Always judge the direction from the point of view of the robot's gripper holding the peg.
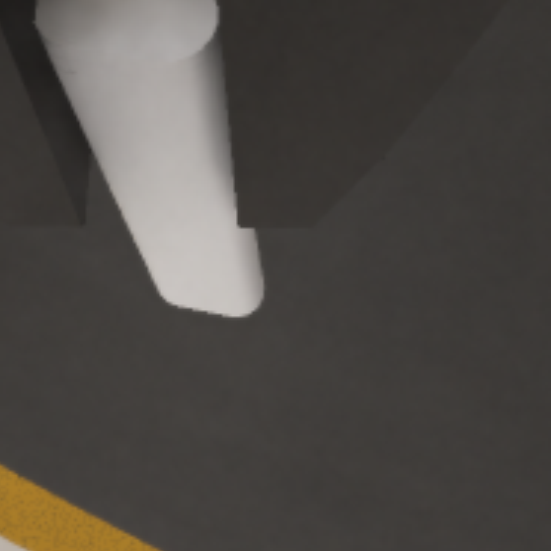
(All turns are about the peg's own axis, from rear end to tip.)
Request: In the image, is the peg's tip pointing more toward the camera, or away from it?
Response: away
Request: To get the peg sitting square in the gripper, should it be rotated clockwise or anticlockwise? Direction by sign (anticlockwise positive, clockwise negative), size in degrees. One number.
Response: 12
